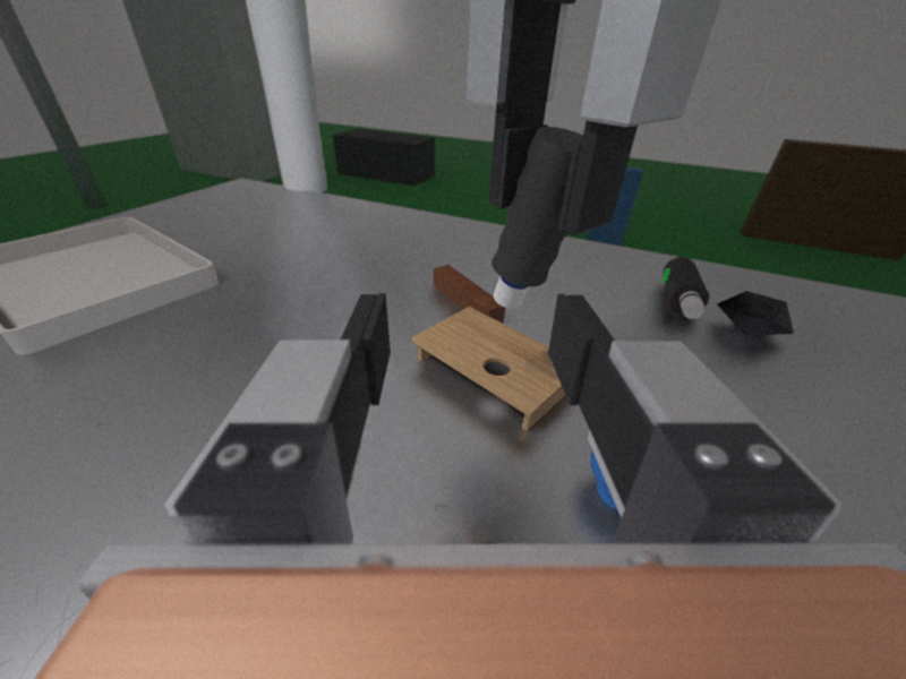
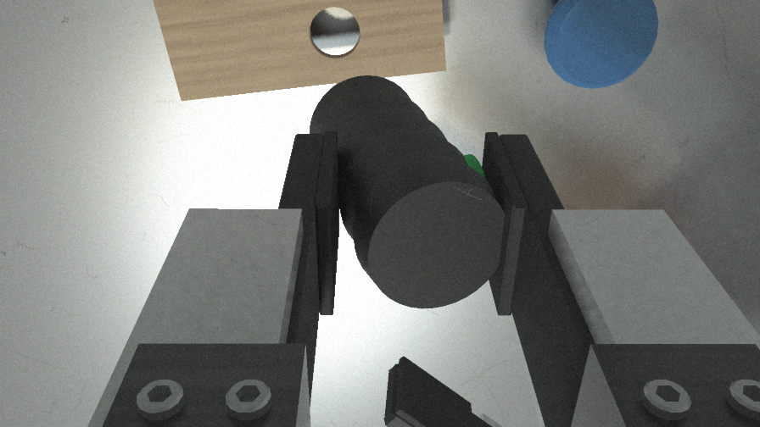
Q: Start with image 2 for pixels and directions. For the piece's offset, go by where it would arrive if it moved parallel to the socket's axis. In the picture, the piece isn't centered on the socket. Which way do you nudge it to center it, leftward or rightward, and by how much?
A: Leftward, 6 mm

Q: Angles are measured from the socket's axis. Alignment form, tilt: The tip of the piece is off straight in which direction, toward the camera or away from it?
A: The tip is off straight by 4° away from the camera.

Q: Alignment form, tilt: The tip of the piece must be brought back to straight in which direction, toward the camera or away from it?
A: The tip must be brought back 4° toward the camera.

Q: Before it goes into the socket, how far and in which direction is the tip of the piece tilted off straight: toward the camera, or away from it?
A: 4° away from the camera

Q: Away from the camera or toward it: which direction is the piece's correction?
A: Toward the camera.

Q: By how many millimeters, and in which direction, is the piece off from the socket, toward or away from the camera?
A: 5 mm away from the camera

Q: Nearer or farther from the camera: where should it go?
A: nearer

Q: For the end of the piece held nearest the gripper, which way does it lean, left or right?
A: right
